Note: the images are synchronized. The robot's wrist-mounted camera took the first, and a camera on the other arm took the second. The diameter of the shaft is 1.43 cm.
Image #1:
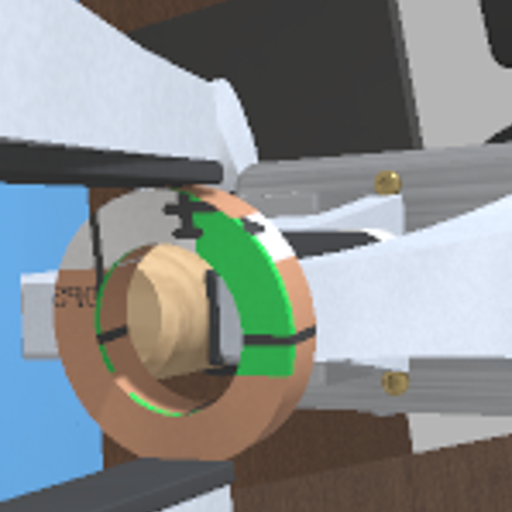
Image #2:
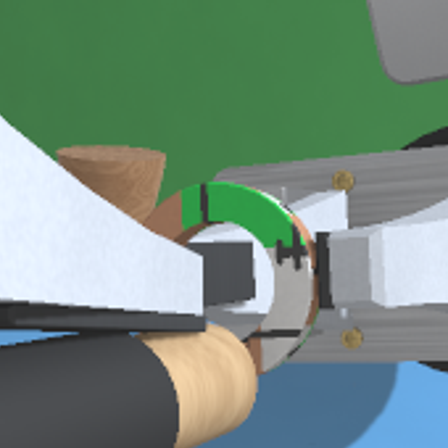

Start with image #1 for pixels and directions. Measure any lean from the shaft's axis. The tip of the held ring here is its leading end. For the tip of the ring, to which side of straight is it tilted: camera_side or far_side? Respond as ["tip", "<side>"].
["tip", "camera_side"]
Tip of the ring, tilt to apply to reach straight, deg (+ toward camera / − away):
-4°
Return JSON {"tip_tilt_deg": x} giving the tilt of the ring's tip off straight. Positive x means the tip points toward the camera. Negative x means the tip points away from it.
{"tip_tilt_deg": 4}
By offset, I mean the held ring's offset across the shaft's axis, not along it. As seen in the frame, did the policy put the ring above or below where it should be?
Below
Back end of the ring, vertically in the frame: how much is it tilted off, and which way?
7°, down
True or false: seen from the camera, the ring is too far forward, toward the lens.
True
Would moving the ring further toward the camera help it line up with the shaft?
No
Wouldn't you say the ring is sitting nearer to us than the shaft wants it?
Yes
